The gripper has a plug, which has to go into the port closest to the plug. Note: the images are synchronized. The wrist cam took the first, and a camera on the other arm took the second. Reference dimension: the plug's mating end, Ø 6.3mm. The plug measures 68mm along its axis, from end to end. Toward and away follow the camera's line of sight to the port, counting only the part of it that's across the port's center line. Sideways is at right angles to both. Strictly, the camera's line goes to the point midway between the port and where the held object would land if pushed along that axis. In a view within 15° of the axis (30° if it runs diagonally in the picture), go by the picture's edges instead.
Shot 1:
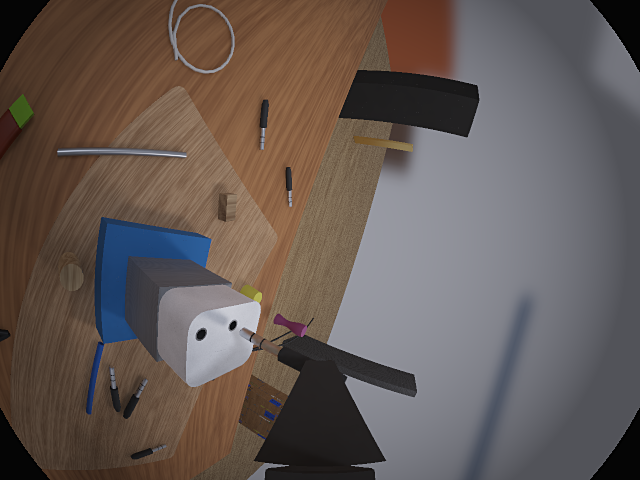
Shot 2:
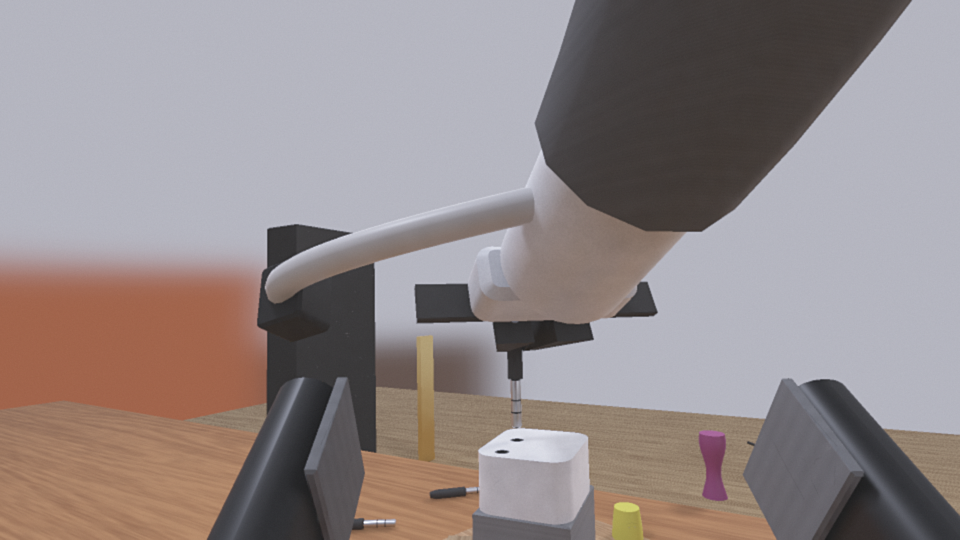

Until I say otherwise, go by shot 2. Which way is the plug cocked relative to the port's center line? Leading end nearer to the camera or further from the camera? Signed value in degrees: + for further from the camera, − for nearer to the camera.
0
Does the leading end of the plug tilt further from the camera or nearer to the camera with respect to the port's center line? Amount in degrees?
0°
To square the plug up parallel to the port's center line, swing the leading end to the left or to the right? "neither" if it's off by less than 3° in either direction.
neither
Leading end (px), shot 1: (241, 331)
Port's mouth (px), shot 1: (232, 325)
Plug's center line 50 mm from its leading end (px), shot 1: (313, 369)
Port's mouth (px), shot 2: (517, 440)
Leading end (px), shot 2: (516, 427)
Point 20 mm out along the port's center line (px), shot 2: (516, 407)
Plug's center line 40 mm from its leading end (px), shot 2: (515, 362)
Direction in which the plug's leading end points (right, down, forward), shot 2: [0.02, 1.00, -0.06]
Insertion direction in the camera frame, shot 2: [0.02, 1.00, -0.06]
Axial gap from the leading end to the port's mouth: 7.7 mm
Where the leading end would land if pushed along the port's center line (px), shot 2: (517, 440)
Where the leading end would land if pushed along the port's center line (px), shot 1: (232, 325)
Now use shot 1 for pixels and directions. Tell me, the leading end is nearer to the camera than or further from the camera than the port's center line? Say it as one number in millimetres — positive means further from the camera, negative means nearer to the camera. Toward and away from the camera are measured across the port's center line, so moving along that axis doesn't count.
0.0
